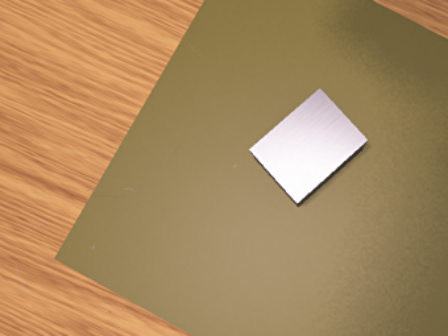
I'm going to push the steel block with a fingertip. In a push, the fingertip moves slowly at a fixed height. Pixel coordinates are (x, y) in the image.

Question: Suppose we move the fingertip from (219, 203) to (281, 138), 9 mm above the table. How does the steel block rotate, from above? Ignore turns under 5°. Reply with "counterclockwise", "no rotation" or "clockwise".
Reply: clockwise
